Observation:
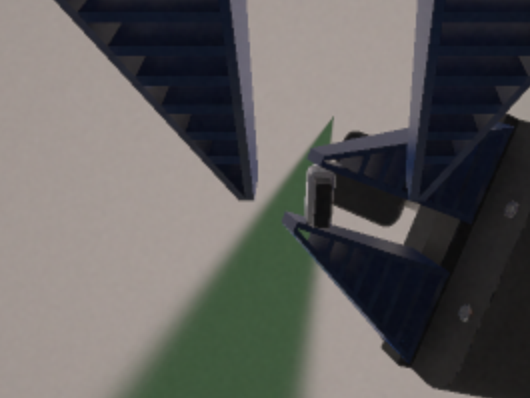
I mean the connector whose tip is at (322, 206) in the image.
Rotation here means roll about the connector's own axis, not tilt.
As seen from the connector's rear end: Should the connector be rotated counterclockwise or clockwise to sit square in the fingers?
counterclockwise

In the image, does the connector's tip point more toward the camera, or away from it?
toward

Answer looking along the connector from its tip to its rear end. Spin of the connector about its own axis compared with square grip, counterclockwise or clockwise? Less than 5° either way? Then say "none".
counterclockwise

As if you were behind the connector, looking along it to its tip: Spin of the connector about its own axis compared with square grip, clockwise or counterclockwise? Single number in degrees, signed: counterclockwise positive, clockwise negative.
-18

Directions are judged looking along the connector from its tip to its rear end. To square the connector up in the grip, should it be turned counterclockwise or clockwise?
clockwise
